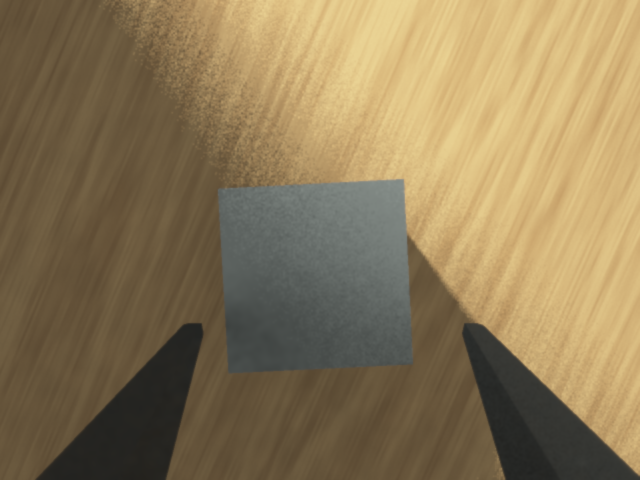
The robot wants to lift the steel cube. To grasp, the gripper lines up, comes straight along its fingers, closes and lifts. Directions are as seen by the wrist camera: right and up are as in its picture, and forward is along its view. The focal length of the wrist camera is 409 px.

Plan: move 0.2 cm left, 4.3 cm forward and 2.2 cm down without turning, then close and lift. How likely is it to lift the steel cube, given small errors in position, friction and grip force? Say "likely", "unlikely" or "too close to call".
unlikely
